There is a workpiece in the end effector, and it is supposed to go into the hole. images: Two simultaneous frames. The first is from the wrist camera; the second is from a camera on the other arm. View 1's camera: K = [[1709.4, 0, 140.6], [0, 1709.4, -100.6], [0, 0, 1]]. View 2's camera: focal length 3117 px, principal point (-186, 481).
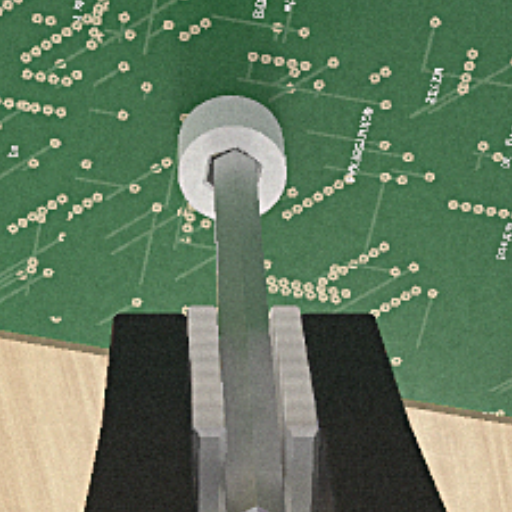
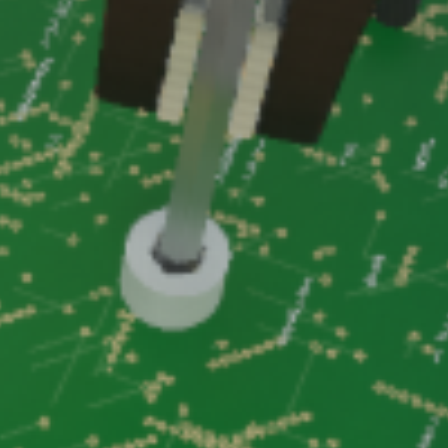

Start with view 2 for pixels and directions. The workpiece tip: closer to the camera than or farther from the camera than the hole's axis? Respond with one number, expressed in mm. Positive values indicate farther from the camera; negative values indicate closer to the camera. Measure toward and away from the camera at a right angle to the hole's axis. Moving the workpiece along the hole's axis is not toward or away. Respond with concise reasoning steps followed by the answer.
View 2: leading end at (180, 246), hole at (177, 251)
View 1: leading end at (234, 169), hole at (232, 174)
Let g be the gap along the axis, d the offset away from view 2's camera, and s the offset to the right in view 2
s ≈ 0.2 mm
In view 2 it looks 0.6 mm out along the axis: 0.53 g + 0.85 d = 0.6
In view 1 it looks -0.5 mm out along the axis: 0.49 g - 0.87 d + 0.06 s = -0.5
Solving: g = 0.1 mm, d = 0.6 mm
Answer: 0.6

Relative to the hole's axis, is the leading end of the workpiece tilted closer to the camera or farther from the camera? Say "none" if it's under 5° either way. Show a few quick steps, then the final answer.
If it were straight, the workpiece would be seen about 32° from end-on
It's seen about 32° from end-on
Its rear end leans 32 - 32 = 0°
Answer: none

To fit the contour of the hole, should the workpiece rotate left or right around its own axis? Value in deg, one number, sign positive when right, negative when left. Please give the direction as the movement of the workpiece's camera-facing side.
-10
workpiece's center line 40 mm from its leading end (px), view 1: (249, 416)
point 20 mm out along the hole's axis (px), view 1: (238, 283)
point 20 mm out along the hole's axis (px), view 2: (200, 147)
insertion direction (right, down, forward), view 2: [-0.01, 0.45, 0.89]
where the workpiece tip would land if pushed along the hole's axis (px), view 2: (180, 246)
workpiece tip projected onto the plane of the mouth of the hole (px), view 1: (234, 168)
